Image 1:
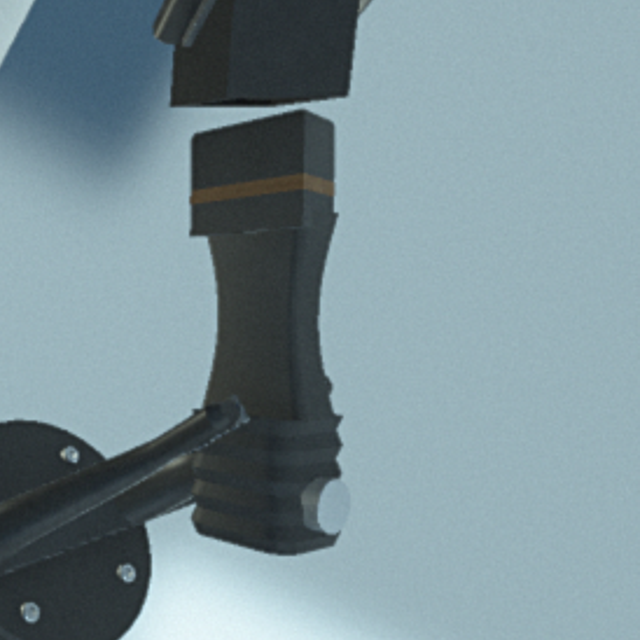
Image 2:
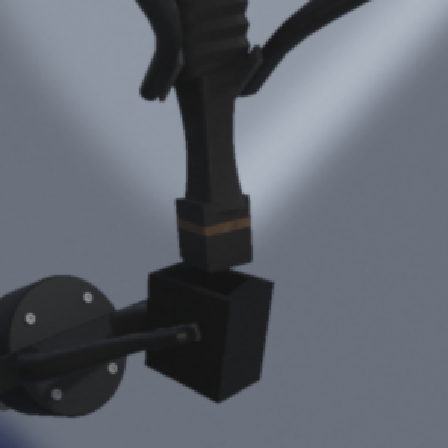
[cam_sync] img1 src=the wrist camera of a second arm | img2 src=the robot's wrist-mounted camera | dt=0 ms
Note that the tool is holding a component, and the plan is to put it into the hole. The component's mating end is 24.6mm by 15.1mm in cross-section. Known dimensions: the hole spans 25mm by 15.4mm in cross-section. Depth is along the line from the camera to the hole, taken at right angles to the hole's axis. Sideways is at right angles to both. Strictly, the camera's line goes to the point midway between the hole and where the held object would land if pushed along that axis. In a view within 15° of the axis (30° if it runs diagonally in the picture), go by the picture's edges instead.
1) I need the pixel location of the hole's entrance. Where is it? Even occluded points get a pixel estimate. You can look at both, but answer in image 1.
[250, 102]

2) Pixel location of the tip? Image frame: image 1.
[269, 125]

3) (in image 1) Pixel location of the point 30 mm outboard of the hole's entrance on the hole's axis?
[236, 258]

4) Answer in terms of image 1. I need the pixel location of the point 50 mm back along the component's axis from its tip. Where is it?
[265, 383]

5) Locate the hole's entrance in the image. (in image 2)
[208, 277]

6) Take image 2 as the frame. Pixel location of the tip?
[216, 262]

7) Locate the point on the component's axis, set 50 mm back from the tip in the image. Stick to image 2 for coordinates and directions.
[205, 98]

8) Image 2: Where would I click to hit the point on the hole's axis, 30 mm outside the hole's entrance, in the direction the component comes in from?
[216, 184]

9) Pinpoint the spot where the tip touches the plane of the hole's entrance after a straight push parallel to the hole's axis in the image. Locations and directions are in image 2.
[215, 274]

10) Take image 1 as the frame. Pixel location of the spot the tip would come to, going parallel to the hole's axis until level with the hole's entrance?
[271, 102]

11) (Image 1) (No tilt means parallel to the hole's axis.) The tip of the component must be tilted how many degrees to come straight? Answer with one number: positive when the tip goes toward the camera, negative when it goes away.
+10°

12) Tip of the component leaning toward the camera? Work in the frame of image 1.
No

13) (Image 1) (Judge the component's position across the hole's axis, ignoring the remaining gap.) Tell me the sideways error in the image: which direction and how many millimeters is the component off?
Right, 4 mm

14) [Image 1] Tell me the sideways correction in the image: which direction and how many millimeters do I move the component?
Left, 4 mm

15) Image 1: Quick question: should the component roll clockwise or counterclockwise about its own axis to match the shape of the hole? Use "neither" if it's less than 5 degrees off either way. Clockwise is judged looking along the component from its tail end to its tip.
Counterclockwise

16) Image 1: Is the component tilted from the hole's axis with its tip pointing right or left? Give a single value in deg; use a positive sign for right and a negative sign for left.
-4

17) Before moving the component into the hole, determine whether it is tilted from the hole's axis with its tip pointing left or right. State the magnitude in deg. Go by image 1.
Left, 4 degrees
